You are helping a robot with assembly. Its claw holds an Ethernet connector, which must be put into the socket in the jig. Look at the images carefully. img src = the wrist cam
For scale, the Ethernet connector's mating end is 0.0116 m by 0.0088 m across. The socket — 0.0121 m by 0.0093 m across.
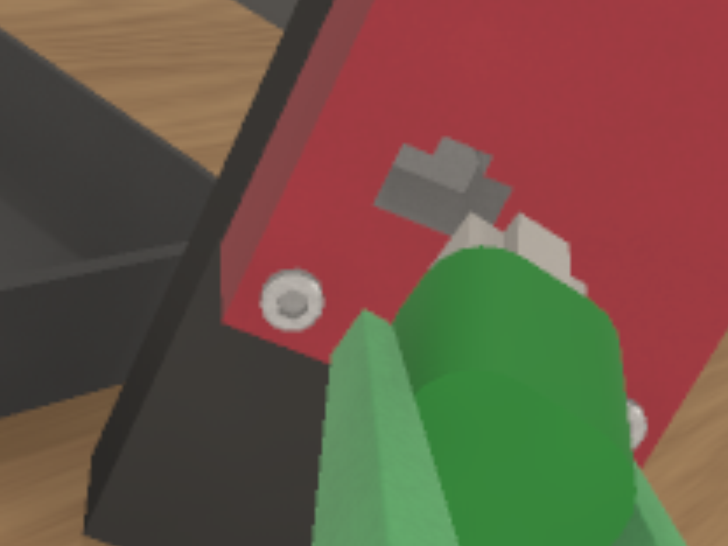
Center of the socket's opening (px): x=442, y=196
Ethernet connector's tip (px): x=505, y=278
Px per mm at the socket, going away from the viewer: 9.3
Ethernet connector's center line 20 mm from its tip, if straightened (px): x=541, y=386
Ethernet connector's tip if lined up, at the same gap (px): x=479, y=327
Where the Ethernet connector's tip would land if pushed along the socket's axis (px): x=464, y=152
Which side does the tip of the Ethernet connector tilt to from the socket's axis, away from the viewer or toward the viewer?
Away
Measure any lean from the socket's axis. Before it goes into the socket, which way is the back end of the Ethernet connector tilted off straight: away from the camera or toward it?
The back end is tilted 6° toward the camera.
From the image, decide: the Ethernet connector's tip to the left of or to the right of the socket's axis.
Right
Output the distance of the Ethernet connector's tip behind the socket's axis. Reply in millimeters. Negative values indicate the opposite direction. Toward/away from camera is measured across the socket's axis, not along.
-3.8
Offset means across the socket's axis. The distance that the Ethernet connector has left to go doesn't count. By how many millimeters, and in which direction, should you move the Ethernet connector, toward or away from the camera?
3.8 mm away from the camera
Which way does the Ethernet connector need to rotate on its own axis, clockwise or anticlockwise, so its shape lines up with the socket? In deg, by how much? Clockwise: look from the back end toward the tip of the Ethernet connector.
8 deg anticlockwise
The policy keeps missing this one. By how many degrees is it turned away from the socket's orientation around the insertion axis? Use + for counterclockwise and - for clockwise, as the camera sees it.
-8°
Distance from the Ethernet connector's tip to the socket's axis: 5.0 mm
